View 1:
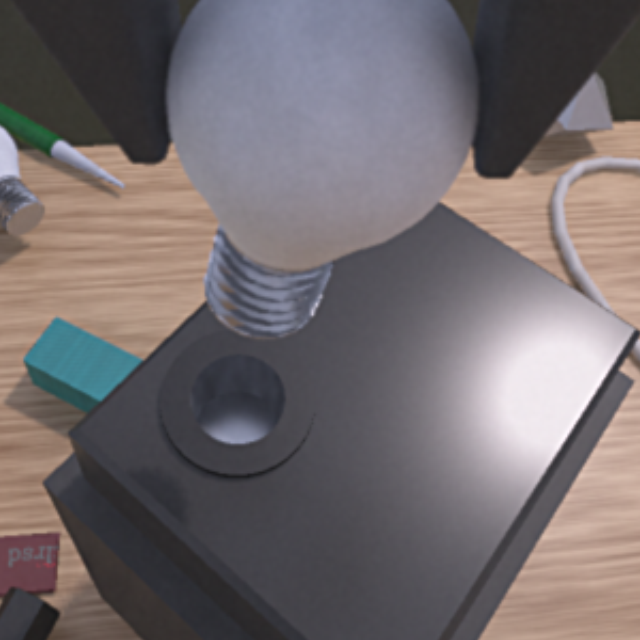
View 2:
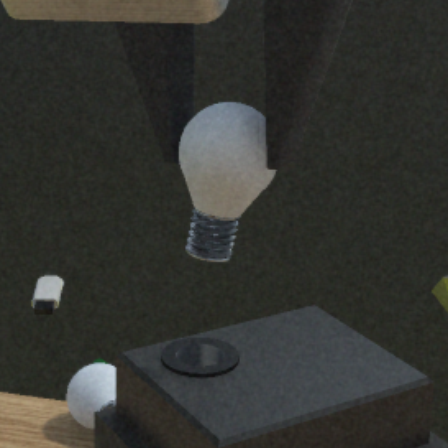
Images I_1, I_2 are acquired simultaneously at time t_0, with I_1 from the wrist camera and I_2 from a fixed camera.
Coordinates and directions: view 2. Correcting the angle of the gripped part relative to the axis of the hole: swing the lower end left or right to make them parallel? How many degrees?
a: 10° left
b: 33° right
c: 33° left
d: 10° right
d
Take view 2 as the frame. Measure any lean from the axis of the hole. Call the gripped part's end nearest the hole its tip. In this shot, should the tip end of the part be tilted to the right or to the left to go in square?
It should be tilted to the right.
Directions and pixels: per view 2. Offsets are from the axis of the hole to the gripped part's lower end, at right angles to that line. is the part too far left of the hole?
no
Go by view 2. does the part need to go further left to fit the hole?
yes
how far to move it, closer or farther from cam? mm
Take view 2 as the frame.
farther, 2.5 mm
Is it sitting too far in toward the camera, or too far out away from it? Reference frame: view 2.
Too far in toward the camera
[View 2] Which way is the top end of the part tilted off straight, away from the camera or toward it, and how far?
Away from the camera, 2 degrees
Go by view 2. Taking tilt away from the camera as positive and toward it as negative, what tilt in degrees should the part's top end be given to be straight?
-2°
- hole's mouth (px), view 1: (238, 397)
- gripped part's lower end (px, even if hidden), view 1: (260, 293)
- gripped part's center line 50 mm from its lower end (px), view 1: (349, 12)
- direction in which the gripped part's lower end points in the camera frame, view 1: [-0.21, 0.67, 0.71]
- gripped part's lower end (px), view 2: (207, 254)
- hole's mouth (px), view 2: (200, 354)
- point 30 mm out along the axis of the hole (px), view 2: (201, 279)
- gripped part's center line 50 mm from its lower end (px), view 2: (236, 119)
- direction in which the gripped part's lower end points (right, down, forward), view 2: [-0.20, 0.95, 0.25]
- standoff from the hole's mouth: 40.8 mm
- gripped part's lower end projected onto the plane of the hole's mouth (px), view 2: (205, 358)
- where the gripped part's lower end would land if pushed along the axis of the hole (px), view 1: (252, 406)
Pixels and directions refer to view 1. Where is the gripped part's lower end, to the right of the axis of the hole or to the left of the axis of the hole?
right
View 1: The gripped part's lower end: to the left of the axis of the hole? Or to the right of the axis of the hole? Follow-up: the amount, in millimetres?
right, 2.7 mm
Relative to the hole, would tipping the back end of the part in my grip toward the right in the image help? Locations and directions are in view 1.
No
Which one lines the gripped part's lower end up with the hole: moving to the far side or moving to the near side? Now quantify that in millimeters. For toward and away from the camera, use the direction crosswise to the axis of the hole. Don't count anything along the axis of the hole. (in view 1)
far side, 1.7 mm
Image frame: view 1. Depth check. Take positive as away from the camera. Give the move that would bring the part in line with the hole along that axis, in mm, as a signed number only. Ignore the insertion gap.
+1.7
